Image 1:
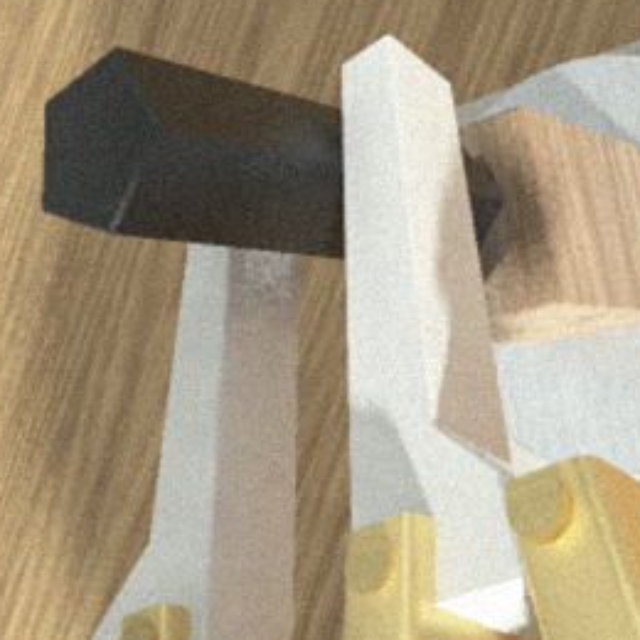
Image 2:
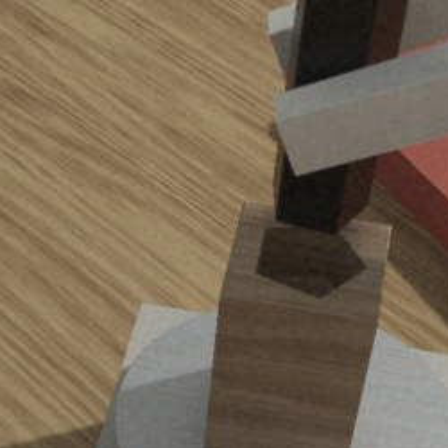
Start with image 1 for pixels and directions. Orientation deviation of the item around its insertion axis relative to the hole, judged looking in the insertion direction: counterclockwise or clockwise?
counterclockwise
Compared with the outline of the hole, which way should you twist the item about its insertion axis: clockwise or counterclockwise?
Twist it clockwise.
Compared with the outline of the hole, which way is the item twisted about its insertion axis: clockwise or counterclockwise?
It's twisted counterclockwise.
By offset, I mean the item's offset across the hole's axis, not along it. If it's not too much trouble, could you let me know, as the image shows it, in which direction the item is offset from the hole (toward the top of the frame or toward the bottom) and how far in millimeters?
Toward the top of the frame, 2.0 mm
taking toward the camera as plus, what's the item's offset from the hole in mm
+3.8 mm
